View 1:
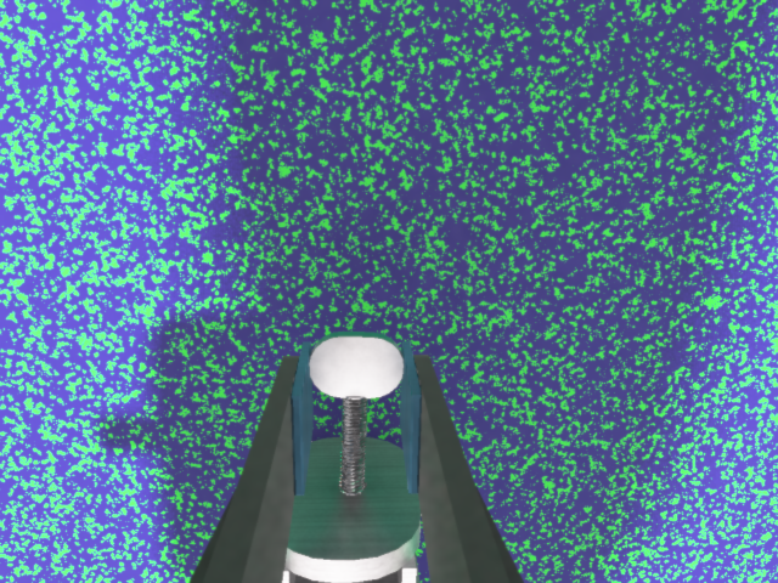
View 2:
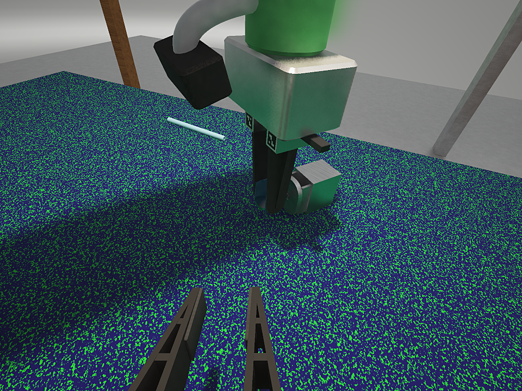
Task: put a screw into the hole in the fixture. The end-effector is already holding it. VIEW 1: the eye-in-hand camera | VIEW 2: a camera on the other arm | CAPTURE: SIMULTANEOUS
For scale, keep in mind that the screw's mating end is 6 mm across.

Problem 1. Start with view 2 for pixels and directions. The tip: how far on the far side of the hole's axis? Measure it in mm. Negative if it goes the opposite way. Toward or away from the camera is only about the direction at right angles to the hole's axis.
-2.2

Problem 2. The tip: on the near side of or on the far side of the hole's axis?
near side

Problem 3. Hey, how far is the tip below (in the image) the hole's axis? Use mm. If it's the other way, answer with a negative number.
-1.8
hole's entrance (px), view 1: [352, 484]
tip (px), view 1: [351, 488]
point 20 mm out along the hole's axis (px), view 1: [352, 411]
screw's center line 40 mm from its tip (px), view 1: [357, 334]
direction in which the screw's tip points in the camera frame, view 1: [-0.05, 0.95, 0.30]
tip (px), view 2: [287, 195]
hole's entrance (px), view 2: [287, 196]
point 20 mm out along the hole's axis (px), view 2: [273, 201]
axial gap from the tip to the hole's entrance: 0.8 mm
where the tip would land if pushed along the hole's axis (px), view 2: [287, 194]
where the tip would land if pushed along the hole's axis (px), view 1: [351, 491]
